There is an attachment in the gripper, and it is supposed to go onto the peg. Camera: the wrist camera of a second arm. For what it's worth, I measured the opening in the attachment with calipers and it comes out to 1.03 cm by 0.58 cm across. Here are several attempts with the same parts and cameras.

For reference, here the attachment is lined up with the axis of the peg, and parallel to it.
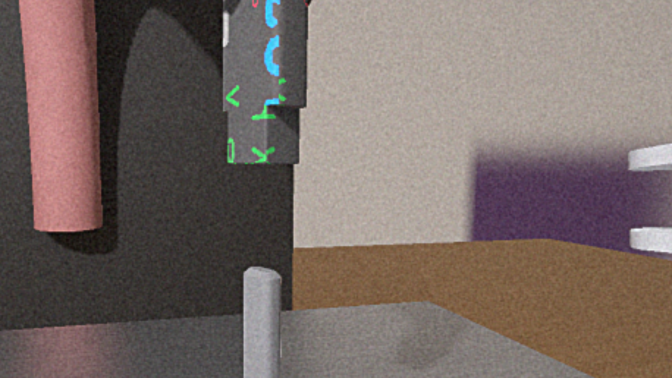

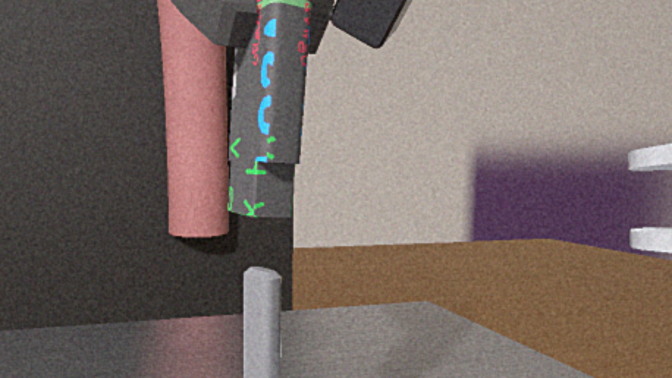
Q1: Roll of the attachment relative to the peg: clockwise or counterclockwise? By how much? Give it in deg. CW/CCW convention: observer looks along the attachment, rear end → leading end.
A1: clockwise, 12°
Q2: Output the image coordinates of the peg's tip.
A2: [262, 269]

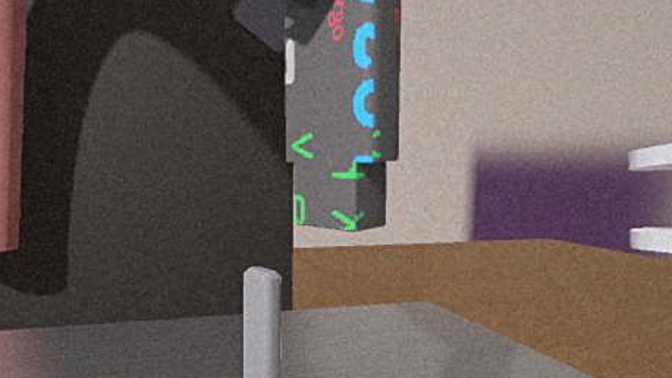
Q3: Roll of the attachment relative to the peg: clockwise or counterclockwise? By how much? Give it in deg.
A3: counterclockwise, 5°
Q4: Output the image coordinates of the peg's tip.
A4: [262, 269]

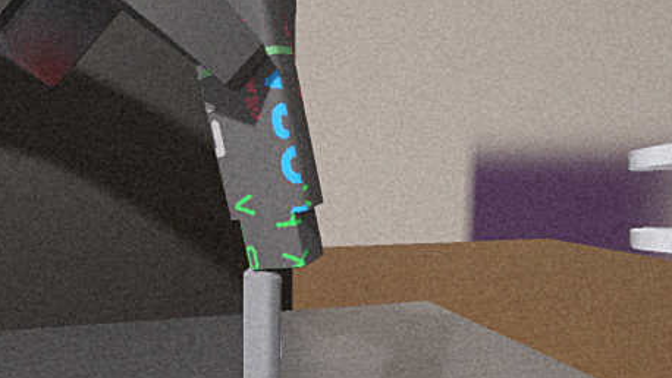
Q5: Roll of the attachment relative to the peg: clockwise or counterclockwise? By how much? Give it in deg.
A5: counterclockwise, 19°
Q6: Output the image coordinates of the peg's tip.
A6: [262, 269]

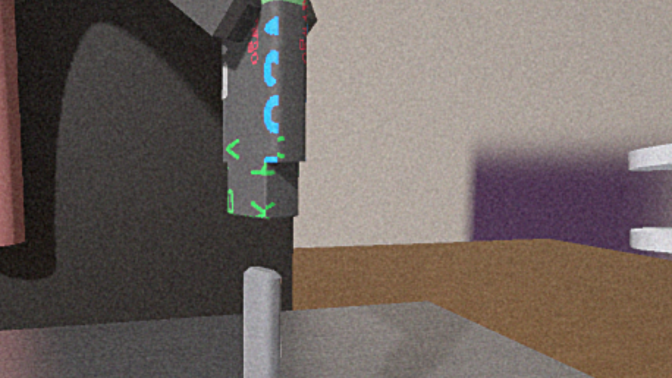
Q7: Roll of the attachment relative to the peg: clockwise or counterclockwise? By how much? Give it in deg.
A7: 0°
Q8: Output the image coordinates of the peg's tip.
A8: [262, 269]
